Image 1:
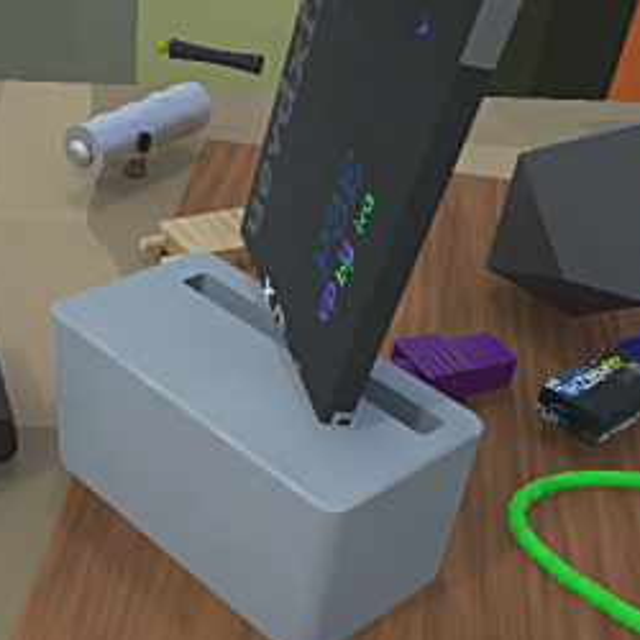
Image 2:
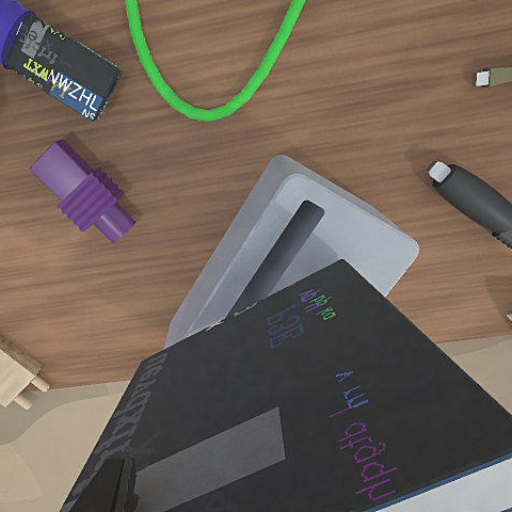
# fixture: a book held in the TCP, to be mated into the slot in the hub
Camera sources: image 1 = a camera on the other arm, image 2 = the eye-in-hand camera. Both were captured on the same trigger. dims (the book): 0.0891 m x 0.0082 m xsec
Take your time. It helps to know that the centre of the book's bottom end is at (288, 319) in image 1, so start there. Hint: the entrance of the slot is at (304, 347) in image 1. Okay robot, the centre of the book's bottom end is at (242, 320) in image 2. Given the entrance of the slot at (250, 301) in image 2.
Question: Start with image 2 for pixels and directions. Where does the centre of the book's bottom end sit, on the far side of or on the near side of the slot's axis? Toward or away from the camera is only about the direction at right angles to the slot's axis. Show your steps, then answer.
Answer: Image 2: leading end at (242, 320), slot at (250, 301)
Image 1: leading end at (288, 319), slot at (304, 347)
Let g be the gap along the axis, d the offset away from image 2's camera, and s the offset to the right in image 2
s ≈ -3.7 mm
In image 2 it looks 7.0 mm out along the axis: 0.44 g + 0.9 d + 0.02 s = 7.0
In image 1 it looks 6.4 mm out along the axis: 0.86 g + 0.04 d - 0.52 s = 6.4
Solving: g = 5.0 mm, d = 5.4 mm
Answer: Far side

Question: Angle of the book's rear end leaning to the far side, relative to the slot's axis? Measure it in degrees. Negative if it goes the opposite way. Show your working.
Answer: Leading end at (242, 320)
50 mm back along its center line: (240, 379)
If it were straight, that would be at (248, 405)
The difference has a component of 25.0 px to the near side
At about 3.02 px/mm, that's 25.0 / 3.02 = 8.3 mm
Its rear end leans asin(8.3 / 50) = 10° that way, so its leading end points to the far side
Answer: -10

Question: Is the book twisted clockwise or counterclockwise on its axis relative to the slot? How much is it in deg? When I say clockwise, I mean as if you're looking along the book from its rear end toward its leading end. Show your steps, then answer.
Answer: Across its leading end, its midline runs from (145, 369) to (348, 267)
Matched to the slot, that would run from (185, 410) to (305, 222)
So it's rolled about 30° clockwise
Answer: Clockwise, 30°

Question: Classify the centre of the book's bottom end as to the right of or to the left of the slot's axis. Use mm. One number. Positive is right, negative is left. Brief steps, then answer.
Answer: Leading end at (242, 320), slot at (250, 301)
Gap along the axis ≈ 5.0 mm
Pushed straight in, it lands at (241, 314)
Its miss has a component of 9.5 px left
Scale that way ≈ 2.55 px/mm
Offset = 9.5 / 2.55 = 3.7 mm
Answer: -3.7

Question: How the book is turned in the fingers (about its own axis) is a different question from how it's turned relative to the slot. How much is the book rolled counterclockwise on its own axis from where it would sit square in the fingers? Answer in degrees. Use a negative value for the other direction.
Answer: 28

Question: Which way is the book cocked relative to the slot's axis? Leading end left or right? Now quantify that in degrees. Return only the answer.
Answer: Right, 2°
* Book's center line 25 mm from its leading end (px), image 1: (317, 231)
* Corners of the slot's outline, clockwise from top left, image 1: (180, 280), (204, 271), (447, 423), (423, 437)
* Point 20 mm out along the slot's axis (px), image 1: (315, 276)
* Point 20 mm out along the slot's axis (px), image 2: (253, 326)
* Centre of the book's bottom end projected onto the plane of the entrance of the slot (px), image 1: (286, 336)
